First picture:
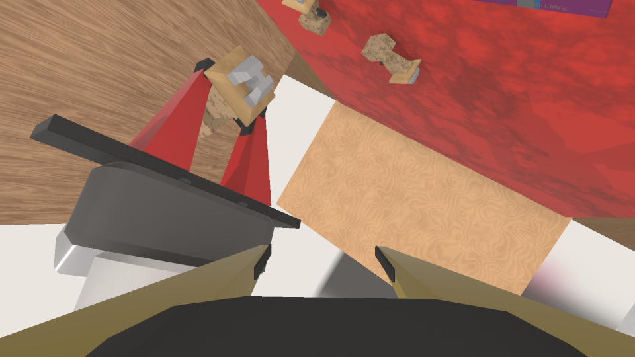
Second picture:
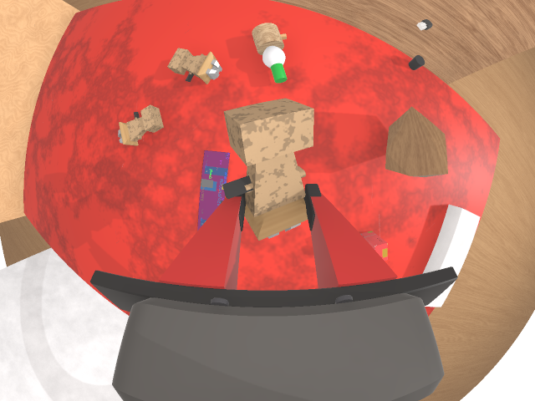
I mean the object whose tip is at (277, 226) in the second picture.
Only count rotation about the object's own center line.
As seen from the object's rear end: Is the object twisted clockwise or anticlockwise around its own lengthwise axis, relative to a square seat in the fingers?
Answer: Anticlockwise

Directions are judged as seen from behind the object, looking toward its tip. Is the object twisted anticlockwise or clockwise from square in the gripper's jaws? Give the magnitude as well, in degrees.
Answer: Anticlockwise, 25.4°

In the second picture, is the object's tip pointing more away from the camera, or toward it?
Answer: Away

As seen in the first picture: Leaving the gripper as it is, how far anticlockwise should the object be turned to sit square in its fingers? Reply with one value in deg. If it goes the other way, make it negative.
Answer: 25.4

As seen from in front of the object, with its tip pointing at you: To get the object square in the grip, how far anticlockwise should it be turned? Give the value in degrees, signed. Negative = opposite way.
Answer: 25.4
